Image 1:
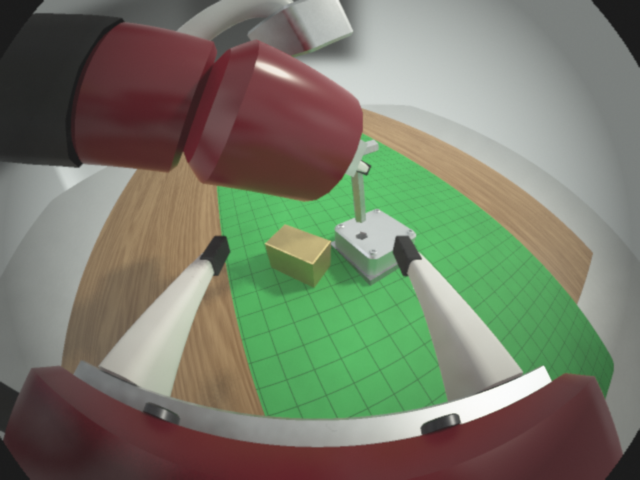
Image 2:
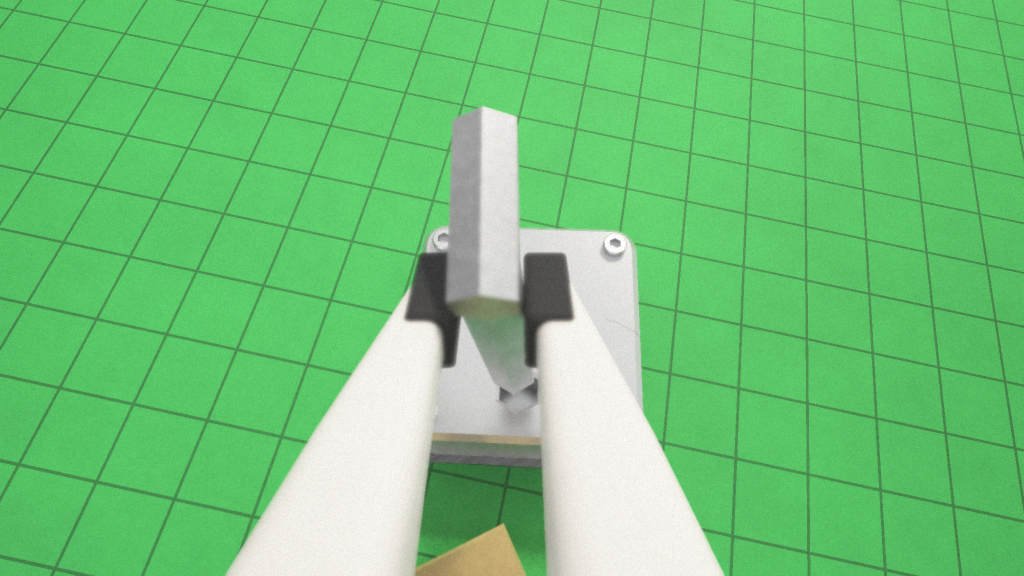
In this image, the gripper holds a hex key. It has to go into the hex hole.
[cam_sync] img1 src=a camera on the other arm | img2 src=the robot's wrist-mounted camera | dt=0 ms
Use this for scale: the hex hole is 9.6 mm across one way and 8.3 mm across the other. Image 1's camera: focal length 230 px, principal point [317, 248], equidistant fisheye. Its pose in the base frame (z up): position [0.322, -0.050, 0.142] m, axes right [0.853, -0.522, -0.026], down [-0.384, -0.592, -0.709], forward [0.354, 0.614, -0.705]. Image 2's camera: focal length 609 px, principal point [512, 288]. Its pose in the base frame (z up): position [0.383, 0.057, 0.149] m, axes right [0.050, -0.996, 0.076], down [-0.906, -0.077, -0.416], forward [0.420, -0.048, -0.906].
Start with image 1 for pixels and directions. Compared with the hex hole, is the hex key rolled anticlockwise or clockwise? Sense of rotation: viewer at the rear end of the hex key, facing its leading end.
anticlockwise
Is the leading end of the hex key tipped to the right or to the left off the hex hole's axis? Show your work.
Leading end at [360, 220]
30 mm back along its center line: [357, 184]
If it were straight, that would be at [361, 183]
The difference has a component of 3.8 px to the left
At about 1.46 px/mm, that's 3.8 / 1.46 = 2.6 mm
Its rear end leans asin(2.6 / 30) = 5° that way, so its leading end points to the right
Answer: right
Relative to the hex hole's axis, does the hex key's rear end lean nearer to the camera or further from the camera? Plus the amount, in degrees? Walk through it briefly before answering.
Leading end at [360, 220]
30 mm back along its center line: [357, 184]
If it were straight, that would be at [361, 183]
The difference has a component of 0.6 px nearer to the camera
At about 0.59 px/mm, that's 0.6 / 0.59 = 1.0 mm
Its rear end leans asin(1.0 / 30) = 2° that way, so its leading end points further from the camera
Answer: 2° nearer
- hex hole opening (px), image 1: [361, 235]
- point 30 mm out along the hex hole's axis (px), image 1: [362, 202]
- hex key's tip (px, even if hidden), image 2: [513, 372]
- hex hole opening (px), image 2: [518, 388]
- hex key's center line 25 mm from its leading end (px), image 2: [504, 337]
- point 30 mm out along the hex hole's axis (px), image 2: [515, 340]
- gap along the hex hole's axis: 14.5 mm
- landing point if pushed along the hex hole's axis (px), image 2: [515, 392]
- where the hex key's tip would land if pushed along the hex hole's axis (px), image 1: [359, 235]
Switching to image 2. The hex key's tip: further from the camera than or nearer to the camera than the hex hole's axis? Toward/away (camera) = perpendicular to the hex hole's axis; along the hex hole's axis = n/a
nearer
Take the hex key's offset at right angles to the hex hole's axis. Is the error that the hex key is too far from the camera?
No
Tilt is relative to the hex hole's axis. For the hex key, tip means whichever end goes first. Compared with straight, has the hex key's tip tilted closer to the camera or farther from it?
Farther from the camera.
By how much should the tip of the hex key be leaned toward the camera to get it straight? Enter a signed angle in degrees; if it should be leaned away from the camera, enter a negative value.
5°
